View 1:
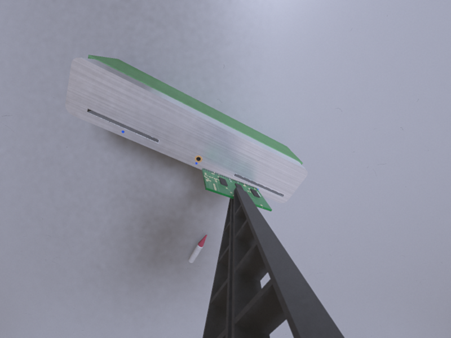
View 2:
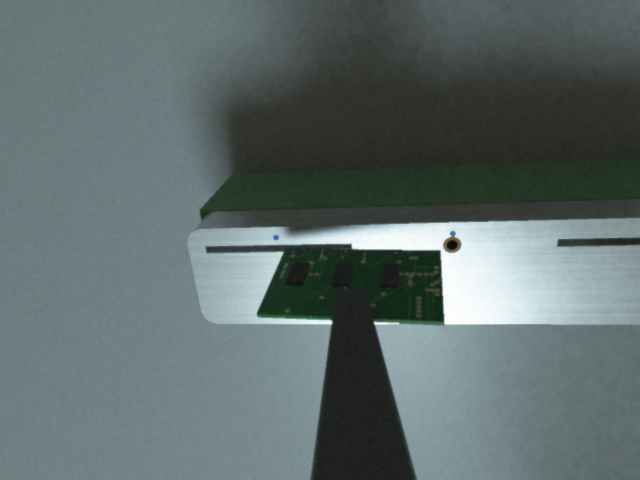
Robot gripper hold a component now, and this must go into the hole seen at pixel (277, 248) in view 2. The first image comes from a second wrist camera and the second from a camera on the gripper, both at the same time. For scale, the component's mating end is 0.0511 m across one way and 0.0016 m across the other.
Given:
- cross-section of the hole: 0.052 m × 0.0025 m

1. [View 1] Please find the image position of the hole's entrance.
(259, 185)

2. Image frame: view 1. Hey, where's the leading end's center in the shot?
(230, 179)

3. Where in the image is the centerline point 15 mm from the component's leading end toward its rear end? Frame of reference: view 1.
(234, 187)

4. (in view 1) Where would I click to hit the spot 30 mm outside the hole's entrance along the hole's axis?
(268, 206)

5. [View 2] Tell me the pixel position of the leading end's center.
(360, 250)

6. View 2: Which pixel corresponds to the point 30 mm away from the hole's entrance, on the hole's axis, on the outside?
(258, 293)

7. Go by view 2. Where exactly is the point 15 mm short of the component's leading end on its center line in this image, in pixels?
(355, 277)

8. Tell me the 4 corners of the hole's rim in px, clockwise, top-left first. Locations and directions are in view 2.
(205, 246), (351, 243), (351, 250), (206, 253)

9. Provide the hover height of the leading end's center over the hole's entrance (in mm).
6.9 mm

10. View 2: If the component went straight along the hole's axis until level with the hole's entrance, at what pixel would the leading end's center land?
(361, 241)

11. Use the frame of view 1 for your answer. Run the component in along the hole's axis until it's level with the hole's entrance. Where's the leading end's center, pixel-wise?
(229, 175)

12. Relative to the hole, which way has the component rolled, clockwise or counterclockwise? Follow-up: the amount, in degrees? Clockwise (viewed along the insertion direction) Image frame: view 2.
counterclockwise, 1 degree

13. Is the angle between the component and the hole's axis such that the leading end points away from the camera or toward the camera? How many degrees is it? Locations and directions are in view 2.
toward, 8 degrees

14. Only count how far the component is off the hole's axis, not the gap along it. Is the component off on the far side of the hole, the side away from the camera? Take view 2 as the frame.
No

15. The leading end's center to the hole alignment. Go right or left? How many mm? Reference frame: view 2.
left, 27.5 mm

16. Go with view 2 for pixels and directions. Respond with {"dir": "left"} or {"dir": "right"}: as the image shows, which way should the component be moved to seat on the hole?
{"dir": "left"}

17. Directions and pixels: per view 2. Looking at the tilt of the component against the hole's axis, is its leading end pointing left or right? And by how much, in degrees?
right, 3 degrees
